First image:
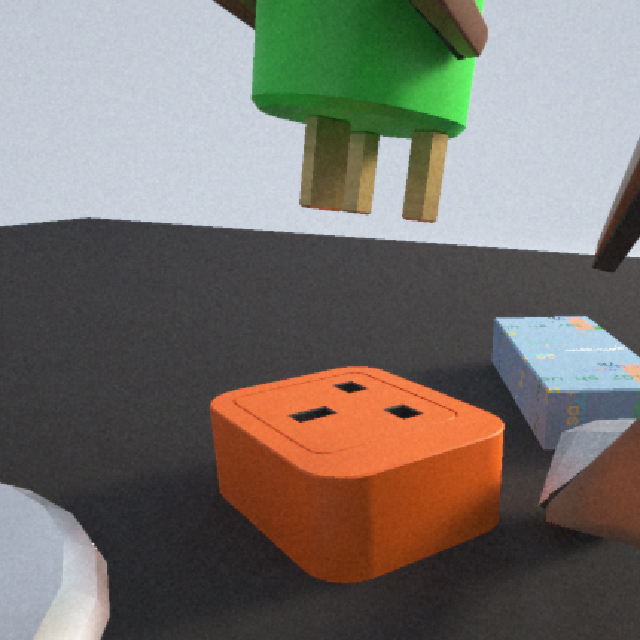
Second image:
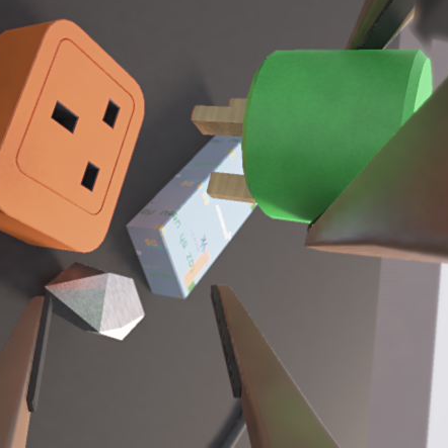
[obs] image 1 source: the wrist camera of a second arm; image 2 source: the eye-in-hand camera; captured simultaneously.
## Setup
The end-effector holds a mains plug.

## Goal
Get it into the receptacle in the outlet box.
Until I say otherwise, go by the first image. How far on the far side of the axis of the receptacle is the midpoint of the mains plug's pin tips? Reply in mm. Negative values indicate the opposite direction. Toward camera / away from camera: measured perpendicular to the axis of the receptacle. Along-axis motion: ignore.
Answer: +2.4

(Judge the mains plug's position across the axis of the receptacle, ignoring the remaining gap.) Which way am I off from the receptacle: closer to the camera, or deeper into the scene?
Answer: Deeper into the scene.

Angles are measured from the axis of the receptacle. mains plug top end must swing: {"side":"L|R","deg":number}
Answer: {"side":"L","deg":8}

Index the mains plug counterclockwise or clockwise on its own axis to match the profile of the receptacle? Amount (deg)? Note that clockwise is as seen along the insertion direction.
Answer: 3 degrees clockwise

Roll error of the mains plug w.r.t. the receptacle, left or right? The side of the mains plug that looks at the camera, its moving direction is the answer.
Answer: Right

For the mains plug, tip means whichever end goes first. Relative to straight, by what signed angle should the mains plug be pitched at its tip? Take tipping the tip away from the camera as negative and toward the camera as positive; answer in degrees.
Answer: -4°

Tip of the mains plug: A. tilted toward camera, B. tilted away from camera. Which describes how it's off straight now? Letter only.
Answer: A

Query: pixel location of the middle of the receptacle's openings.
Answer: [341, 407]

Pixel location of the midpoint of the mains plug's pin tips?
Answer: [350, 213]

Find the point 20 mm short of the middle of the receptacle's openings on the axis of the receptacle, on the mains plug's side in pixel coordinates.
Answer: [337, 320]

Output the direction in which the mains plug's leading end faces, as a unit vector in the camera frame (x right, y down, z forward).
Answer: [-0.11, 0.94, 0.31]

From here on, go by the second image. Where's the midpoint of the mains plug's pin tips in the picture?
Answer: [207, 132]

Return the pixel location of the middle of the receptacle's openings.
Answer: [81, 129]

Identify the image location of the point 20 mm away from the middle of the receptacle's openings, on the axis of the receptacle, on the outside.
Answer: [133, 127]

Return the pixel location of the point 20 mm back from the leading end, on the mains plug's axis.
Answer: [282, 137]

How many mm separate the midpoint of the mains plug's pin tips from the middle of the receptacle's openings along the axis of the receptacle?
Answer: 42.2 mm

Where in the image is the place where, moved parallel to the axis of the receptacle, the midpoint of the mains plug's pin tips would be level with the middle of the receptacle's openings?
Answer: [90, 136]

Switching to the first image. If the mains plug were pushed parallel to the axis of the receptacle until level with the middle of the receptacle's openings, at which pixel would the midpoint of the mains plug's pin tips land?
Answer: [356, 403]

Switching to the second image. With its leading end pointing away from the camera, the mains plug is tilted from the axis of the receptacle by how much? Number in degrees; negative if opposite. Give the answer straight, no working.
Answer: -8

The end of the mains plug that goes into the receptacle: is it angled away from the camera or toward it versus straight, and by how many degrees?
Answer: Toward the camera, 8°

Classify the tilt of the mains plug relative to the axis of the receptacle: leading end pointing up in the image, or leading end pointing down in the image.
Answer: Up

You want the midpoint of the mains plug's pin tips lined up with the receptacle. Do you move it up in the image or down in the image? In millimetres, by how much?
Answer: 2.0 mm up
